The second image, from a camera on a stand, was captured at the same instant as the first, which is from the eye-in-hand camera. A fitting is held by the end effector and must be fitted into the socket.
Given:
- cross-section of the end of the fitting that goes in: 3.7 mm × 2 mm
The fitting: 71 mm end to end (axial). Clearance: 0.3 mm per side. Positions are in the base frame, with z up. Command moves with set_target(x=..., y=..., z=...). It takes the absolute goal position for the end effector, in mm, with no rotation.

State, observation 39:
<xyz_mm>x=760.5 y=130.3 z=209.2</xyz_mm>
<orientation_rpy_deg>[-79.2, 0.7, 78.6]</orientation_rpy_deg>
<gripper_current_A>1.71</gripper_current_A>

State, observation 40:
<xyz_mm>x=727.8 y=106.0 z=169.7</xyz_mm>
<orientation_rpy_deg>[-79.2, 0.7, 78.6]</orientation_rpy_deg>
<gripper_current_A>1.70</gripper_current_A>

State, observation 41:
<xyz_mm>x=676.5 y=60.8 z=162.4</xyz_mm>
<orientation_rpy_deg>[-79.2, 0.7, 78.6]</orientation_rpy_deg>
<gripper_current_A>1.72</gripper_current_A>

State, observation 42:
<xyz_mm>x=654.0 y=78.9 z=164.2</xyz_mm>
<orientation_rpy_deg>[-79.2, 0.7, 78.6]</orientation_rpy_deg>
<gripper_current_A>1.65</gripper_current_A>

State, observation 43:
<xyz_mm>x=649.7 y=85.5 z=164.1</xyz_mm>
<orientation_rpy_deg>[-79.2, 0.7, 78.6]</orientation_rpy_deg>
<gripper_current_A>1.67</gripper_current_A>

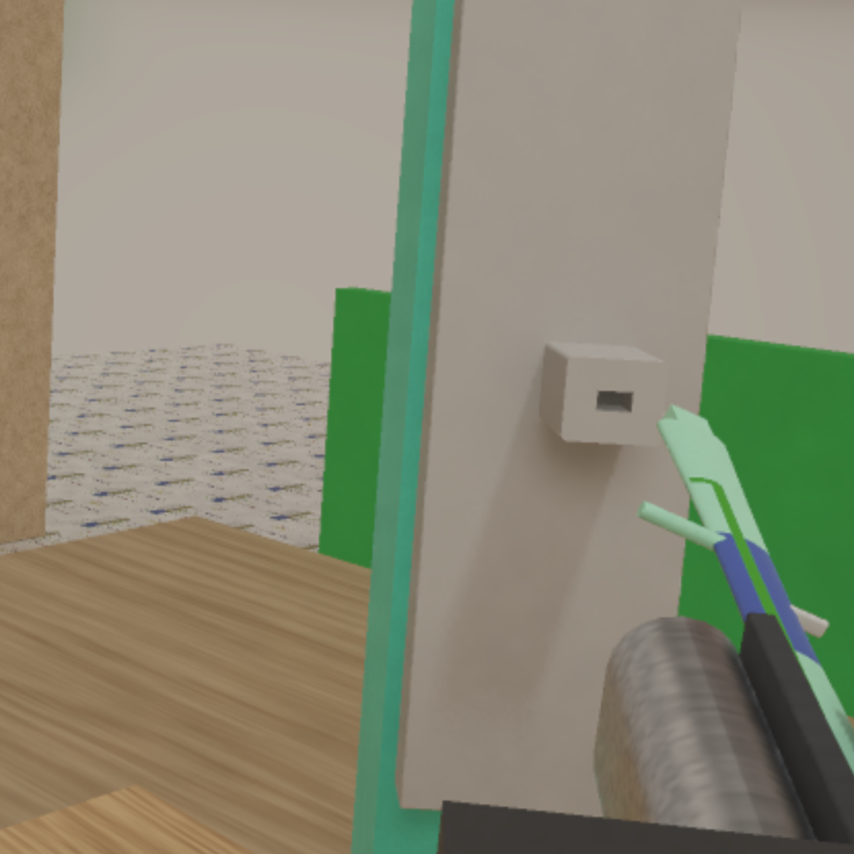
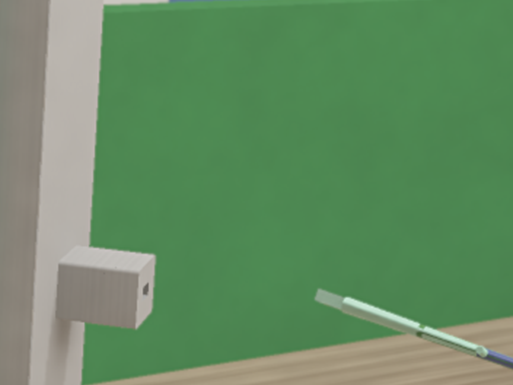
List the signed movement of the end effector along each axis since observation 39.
x=-110.8 y=-44.8 z=-45.1
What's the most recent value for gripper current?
1.67 A
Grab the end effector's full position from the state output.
x=649.7 y=85.5 z=164.1
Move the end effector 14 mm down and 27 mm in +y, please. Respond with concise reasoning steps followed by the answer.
Now at x=649.7 y=85.5 z=164.1
Move by x=0.0 y=27.0 z=-14.0
x: 649.7 + 0.0 = 649.7
y: 85.5 + 27.0 = 112.5
z: 164.1 - 14.0 = 150.1
Answer: set_target(x=649.7, y=112.5, z=150.1)
